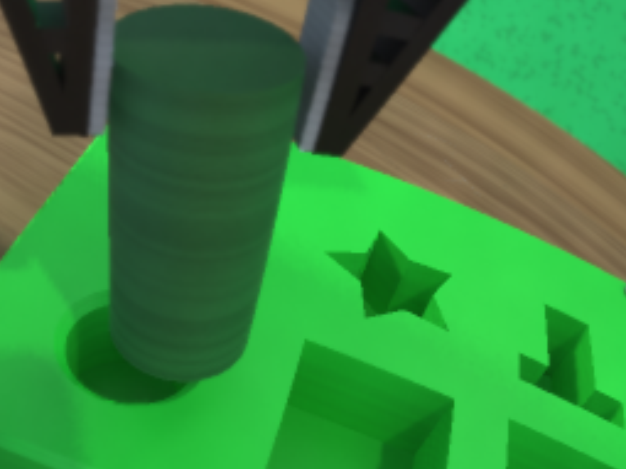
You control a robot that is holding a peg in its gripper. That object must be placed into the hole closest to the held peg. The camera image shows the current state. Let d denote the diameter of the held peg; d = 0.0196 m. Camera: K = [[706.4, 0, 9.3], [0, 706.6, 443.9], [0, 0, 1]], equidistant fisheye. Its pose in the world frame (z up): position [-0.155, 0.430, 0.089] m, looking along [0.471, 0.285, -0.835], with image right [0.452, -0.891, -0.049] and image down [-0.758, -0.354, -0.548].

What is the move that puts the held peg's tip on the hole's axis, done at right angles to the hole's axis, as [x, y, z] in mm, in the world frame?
[-0.1, 6.3, 0.0]

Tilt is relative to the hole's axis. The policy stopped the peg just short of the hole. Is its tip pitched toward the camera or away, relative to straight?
Its tip is pitched away from the camera.

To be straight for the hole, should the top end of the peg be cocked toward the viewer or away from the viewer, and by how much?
Away from the viewer, 3°

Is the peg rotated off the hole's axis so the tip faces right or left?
right

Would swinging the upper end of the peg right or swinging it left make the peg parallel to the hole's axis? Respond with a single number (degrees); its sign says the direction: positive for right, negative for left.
+3

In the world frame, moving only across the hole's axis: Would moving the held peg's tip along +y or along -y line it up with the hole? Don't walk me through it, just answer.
+y

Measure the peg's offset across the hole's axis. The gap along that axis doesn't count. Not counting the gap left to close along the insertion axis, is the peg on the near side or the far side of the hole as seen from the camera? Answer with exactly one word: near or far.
near

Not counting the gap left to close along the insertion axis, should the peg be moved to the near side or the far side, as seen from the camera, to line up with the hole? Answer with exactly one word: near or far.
far

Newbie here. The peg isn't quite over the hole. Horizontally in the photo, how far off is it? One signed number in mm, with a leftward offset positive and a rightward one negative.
-6.2 mm

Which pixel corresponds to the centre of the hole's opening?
[132, 343]

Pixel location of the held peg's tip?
[179, 324]

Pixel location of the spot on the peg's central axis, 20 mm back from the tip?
[191, 214]

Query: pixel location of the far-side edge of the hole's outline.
[141, 296]

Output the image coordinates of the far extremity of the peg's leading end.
[185, 274]

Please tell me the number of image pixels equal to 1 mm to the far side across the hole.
5.0

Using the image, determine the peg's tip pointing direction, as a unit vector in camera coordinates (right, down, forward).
[0.11, 0.51, 0.85]

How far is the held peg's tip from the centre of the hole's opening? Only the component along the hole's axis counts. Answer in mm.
6.9 mm

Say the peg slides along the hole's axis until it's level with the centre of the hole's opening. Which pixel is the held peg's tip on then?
[172, 356]
